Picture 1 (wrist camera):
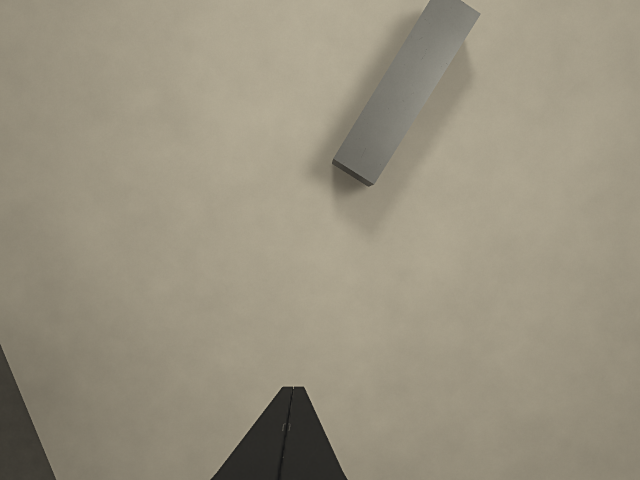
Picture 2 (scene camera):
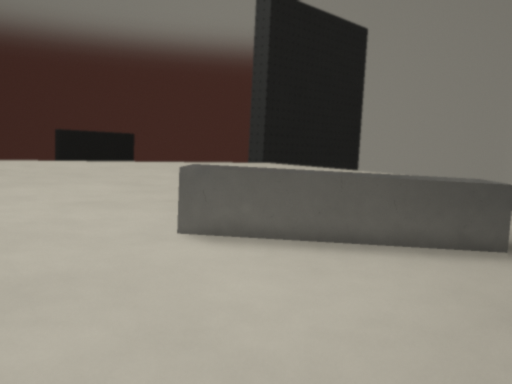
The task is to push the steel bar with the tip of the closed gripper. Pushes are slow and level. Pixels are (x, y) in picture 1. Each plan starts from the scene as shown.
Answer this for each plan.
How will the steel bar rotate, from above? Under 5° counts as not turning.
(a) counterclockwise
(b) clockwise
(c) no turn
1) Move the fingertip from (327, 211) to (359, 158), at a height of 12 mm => c
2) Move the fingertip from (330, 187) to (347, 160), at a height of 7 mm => c
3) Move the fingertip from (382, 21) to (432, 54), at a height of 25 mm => b
